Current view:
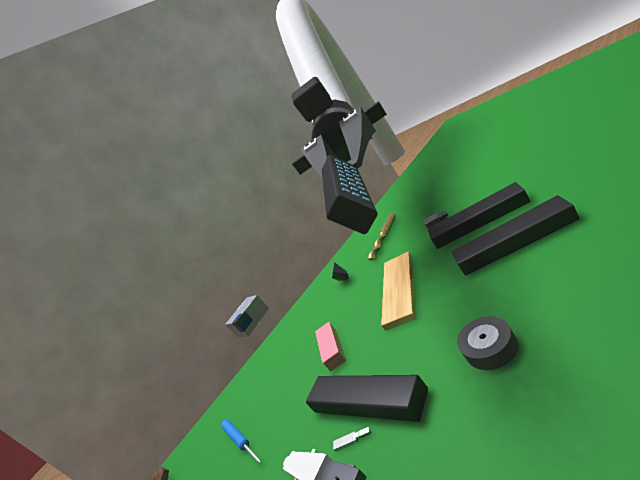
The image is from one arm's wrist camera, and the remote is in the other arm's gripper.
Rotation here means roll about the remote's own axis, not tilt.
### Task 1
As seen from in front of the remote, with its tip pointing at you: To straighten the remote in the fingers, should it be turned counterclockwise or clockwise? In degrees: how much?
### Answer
clockwise, 30°
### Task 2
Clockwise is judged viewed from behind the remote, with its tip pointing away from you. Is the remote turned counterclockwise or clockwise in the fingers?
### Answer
clockwise
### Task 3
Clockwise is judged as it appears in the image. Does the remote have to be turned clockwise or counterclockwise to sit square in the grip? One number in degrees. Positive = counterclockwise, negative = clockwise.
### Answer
-30
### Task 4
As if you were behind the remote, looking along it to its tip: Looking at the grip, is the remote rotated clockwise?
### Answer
yes
